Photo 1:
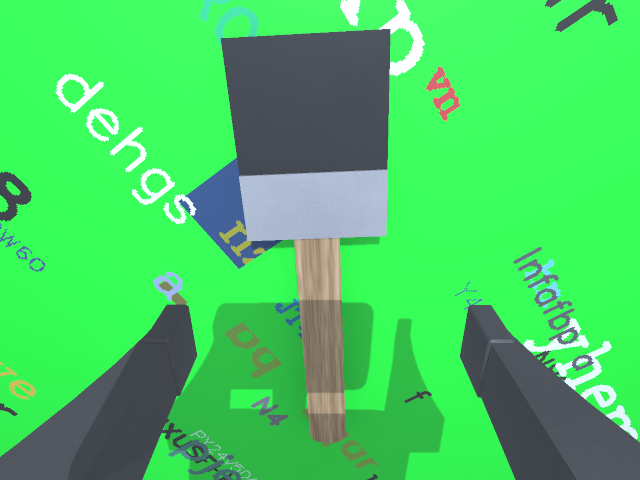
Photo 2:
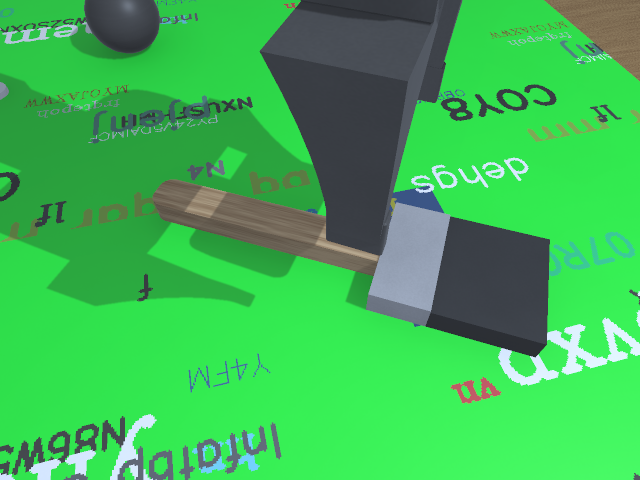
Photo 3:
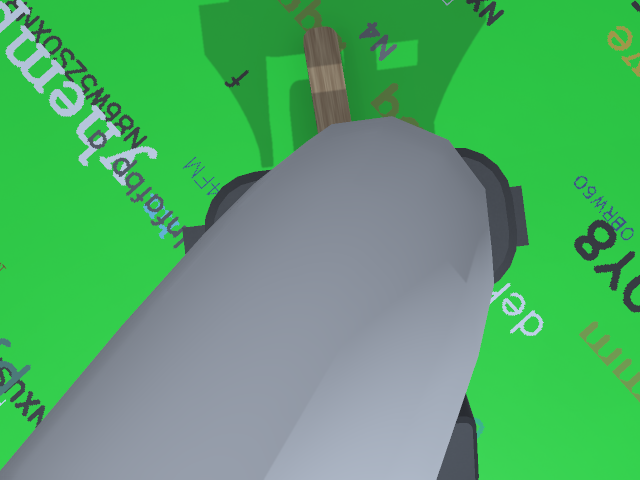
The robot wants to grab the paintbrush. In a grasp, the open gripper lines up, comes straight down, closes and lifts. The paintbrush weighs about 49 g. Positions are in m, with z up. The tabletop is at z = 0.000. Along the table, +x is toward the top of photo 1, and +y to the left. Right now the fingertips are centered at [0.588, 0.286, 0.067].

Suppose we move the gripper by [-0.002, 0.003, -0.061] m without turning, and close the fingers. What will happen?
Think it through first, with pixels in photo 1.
Open fingertips: [231, 242] and [408, 241]
Their height above the table: 0.007 m
Way in: clear.
The fingers overlap it by 0.006 m from their tips.
Width at the pads: 0.053 m
Once gripped, the pads press on it head-on.
Weight: about 49 g
Center of mass: [317, 231], 0.003 m horizontally from the middle of where it's gripped
The pads can hold that.
Answer: It's held firmly, and lifts cleanly.

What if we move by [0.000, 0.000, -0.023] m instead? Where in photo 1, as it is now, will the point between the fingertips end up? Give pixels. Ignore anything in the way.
[327, 286]

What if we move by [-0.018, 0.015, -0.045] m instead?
[287, 297]

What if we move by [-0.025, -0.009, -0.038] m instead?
[350, 322]

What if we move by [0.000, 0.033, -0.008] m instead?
[213, 312]

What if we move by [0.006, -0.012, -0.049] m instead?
[360, 235]

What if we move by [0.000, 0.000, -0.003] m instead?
[327, 324]

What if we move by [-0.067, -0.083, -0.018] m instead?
[547, 447]

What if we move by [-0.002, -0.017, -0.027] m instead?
[377, 285]
